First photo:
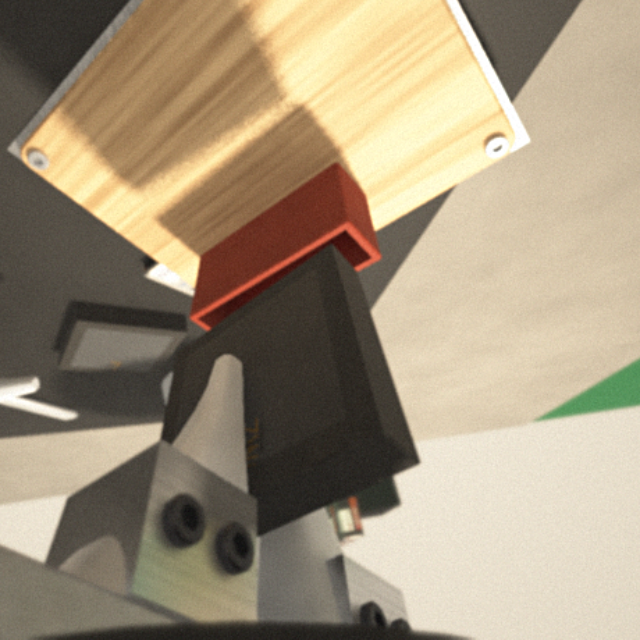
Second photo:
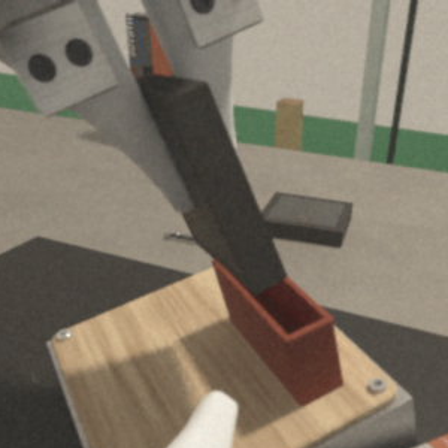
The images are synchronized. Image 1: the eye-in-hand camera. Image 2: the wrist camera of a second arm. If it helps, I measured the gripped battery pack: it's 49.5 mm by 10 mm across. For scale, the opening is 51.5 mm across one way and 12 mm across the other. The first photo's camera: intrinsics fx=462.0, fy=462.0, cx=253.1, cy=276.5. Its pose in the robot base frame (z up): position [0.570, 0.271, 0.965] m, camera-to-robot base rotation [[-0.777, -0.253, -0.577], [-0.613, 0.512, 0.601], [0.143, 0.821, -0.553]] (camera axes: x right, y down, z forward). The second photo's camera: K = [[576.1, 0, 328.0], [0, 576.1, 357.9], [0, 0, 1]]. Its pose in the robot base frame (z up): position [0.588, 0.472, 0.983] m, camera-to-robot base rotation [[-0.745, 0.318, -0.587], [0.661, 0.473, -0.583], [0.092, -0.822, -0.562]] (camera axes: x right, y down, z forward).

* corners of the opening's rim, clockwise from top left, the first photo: [196, 318], [345, 229], [372, 257], [225, 338]
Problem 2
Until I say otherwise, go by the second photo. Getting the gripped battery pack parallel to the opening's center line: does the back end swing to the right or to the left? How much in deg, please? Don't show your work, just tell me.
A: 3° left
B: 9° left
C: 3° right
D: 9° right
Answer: D
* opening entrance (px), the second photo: [266, 286]
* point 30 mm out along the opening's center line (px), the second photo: [243, 196]
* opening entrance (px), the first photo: [278, 290]
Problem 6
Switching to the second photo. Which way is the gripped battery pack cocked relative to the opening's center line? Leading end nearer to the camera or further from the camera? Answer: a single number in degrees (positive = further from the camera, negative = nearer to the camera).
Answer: -6
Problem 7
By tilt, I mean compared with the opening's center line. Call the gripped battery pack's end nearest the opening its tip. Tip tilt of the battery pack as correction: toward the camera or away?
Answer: As correction, the tip should be tilted 6° away from the camera.
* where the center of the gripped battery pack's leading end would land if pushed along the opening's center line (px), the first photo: [262, 277]
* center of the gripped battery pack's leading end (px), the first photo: [261, 313]
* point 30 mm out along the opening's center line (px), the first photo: [278, 386]
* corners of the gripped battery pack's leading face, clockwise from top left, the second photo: [196, 245], [223, 230], [288, 277], [255, 296]
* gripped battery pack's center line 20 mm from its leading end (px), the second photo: [208, 196]
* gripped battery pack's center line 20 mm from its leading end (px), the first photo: [262, 374]
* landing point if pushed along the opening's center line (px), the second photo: [247, 294]
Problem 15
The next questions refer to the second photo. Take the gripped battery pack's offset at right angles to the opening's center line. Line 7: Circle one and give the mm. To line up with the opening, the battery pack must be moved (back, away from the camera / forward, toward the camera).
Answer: Back, away from the camera, 2.0 mm
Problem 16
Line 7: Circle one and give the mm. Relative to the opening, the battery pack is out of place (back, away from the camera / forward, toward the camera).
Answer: Forward, toward the camera, 2.0 mm
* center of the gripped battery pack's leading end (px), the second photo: [237, 259]
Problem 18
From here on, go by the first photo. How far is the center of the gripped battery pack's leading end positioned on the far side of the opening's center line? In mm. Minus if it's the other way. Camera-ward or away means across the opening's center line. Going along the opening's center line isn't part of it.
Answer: -4.9
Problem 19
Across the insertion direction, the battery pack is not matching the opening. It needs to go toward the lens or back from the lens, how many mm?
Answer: Back from the lens, 4.9 mm.
